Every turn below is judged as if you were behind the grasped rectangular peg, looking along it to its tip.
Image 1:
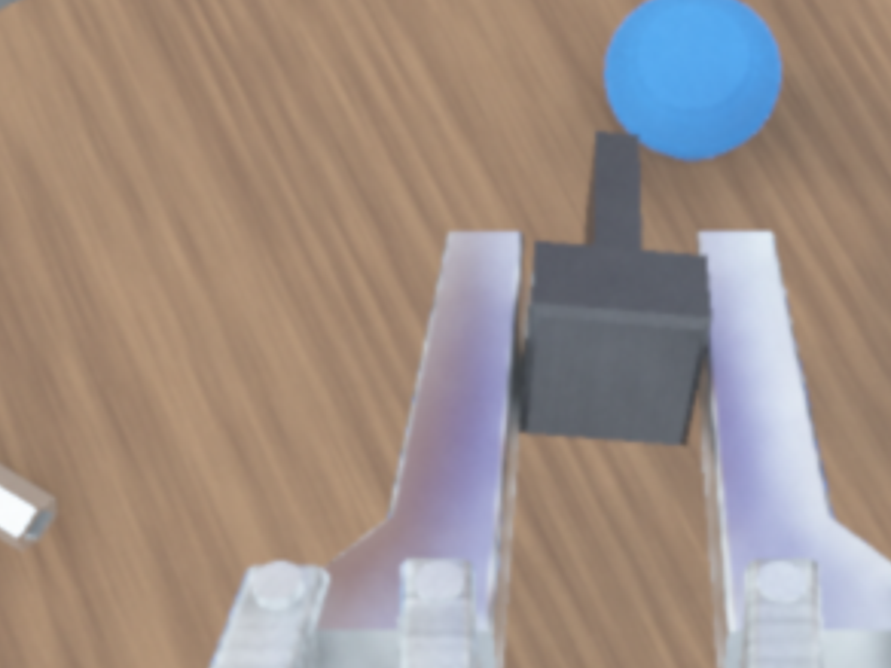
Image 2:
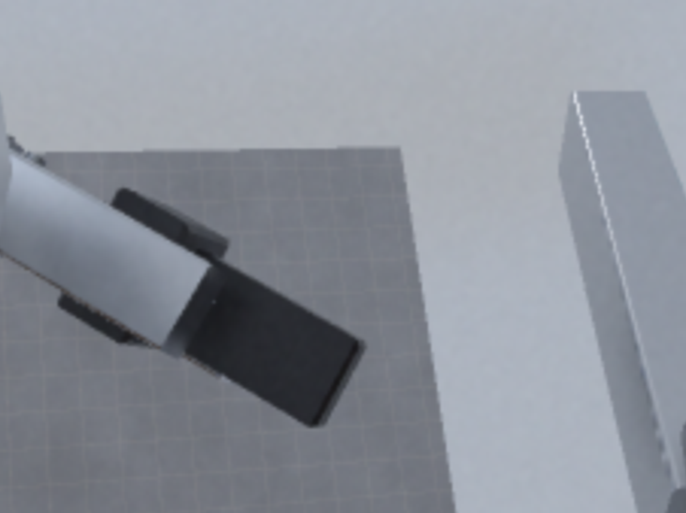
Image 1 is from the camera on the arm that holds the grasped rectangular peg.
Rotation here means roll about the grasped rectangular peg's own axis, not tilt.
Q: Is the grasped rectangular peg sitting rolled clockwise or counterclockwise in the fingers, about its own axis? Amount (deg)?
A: clockwise, 6°
